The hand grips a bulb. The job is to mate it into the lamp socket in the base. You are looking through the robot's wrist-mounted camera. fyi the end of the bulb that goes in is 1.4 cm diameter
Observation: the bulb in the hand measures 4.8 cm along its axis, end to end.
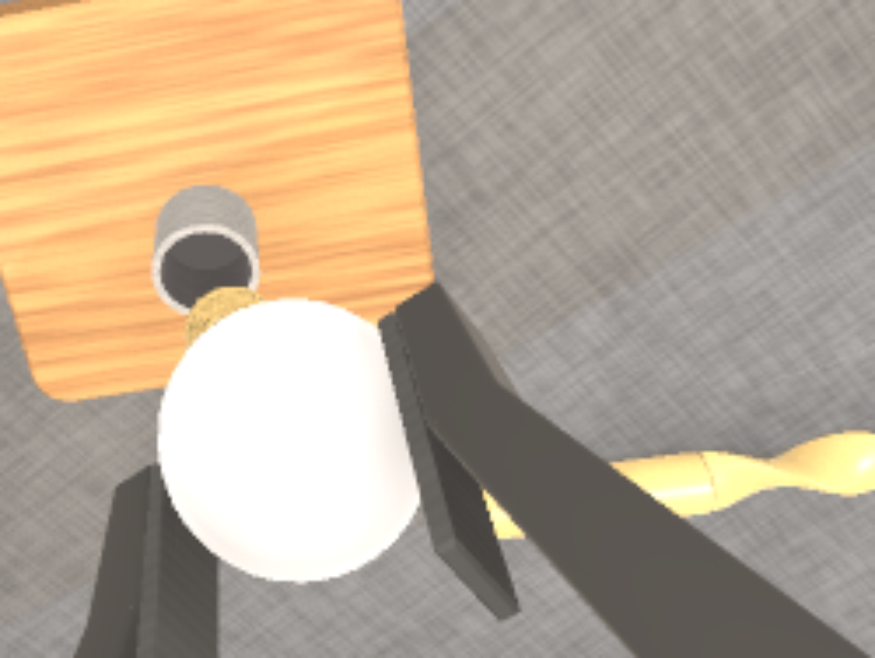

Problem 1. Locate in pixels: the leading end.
(229, 329)

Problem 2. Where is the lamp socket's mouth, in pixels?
(205, 272)

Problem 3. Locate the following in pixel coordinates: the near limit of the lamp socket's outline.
(205, 231)

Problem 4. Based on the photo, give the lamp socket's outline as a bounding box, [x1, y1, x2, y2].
[160, 231, 251, 311]

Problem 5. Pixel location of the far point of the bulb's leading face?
(231, 371)

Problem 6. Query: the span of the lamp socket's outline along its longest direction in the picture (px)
92 px

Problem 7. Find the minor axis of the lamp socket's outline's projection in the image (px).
79 px

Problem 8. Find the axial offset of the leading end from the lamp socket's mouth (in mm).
26 mm

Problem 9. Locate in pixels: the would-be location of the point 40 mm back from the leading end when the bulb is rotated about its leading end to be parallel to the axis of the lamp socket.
(234, 529)

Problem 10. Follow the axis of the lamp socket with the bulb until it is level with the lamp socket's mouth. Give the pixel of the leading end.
(227, 241)

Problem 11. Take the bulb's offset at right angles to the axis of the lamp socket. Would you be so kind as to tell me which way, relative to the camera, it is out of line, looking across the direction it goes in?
Toward the camera

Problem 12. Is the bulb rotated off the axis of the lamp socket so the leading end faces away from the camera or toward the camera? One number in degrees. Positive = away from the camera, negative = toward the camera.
10.2

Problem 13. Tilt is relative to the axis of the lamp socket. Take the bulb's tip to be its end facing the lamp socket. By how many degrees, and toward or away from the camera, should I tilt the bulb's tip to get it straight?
10.2 degrees, toward the camera.

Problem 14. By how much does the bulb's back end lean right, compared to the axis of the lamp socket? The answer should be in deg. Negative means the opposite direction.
12.6

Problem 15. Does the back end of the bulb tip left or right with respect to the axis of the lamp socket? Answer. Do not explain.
Right
